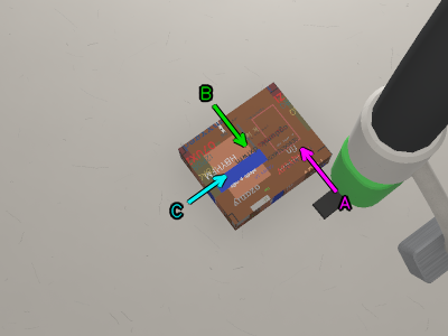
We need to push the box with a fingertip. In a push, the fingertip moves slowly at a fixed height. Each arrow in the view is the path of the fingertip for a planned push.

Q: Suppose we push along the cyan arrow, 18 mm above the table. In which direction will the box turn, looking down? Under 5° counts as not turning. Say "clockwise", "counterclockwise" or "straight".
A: straight
